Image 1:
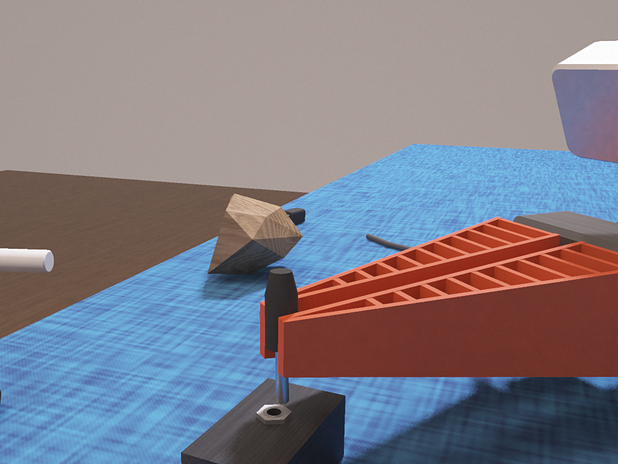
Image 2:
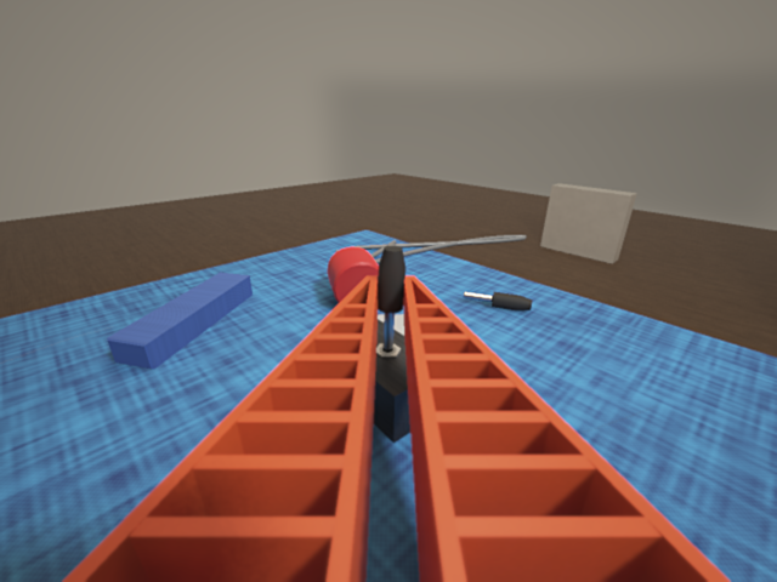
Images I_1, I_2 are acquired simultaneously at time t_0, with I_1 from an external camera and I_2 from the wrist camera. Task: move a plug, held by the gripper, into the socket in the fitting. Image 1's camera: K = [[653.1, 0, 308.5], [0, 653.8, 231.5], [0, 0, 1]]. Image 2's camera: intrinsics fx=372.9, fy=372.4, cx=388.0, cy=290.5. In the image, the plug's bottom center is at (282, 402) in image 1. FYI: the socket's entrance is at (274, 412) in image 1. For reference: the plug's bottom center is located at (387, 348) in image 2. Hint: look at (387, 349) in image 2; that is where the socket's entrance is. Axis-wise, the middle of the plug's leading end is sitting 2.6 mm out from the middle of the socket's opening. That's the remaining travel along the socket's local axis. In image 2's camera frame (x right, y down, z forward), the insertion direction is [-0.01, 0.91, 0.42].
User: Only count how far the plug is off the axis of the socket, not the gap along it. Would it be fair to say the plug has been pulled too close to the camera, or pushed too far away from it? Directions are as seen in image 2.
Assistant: pulled
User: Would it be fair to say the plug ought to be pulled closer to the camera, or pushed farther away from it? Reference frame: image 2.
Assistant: pushed
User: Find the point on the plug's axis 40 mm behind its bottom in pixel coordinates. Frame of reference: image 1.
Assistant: (281, 274)
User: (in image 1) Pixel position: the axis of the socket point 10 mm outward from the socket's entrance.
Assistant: (274, 381)
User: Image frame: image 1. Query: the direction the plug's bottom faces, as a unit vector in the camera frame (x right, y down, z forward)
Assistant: [0.00, 0.98, 0.20]
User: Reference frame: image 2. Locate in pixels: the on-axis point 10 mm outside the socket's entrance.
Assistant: (388, 328)
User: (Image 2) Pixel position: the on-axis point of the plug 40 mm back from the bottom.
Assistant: (393, 251)
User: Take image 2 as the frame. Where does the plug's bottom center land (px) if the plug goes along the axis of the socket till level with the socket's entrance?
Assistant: (387, 353)
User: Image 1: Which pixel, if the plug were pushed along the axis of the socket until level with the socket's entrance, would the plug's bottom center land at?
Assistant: (282, 410)
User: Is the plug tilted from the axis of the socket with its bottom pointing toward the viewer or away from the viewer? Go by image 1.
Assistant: Toward
